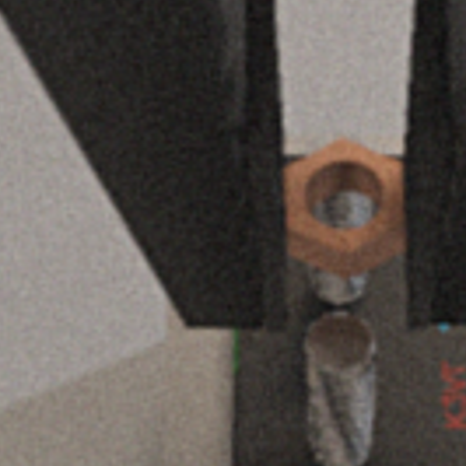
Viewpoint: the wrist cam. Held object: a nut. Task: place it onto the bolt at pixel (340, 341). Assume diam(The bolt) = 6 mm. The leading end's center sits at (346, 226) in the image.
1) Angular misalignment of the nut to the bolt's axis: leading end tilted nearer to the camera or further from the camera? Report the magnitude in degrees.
0°

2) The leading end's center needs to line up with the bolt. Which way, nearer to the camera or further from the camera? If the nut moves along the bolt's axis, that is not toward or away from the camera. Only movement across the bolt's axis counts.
Nearer

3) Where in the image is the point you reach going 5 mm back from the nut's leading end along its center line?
(344, 194)

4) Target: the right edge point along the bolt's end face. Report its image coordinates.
(374, 341)

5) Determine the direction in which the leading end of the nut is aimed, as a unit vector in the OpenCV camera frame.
[0.04, 0.39, 0.92]

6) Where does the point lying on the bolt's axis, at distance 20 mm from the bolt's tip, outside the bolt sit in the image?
(340, 218)

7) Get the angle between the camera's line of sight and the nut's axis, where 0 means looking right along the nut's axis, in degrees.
31°

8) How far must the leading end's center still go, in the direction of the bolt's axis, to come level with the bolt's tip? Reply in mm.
2.9 mm

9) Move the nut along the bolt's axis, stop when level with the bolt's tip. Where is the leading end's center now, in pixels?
(346, 243)

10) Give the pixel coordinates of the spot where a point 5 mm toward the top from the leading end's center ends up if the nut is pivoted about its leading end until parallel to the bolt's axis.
(346, 194)
